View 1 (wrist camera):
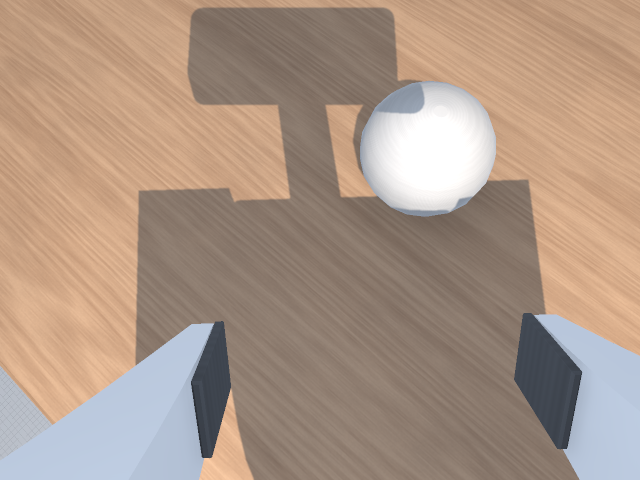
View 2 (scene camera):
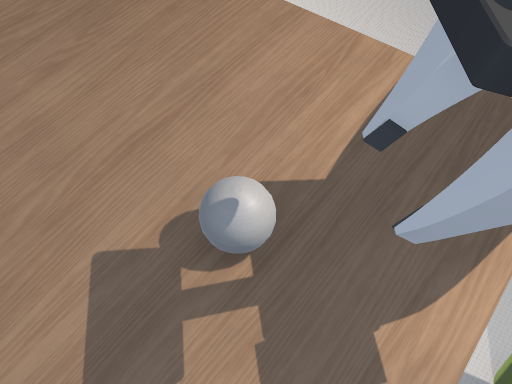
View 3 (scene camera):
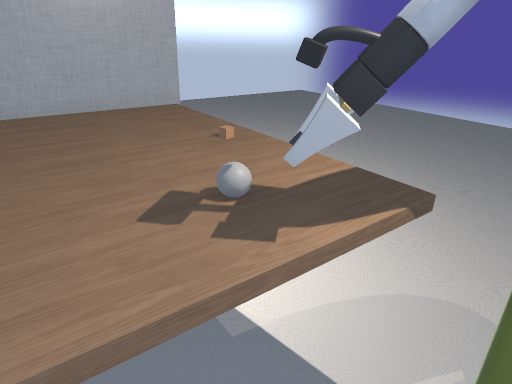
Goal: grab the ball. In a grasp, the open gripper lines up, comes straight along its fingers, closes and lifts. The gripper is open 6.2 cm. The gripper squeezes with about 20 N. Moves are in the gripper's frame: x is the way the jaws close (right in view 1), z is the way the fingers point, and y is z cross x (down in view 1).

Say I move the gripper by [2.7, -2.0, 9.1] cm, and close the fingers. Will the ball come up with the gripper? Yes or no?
Yes

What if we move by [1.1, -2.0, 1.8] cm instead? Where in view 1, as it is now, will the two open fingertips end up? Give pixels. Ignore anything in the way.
[278, 236] and [541, 228]

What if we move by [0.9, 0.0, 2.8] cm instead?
[279, 293] and [509, 287]
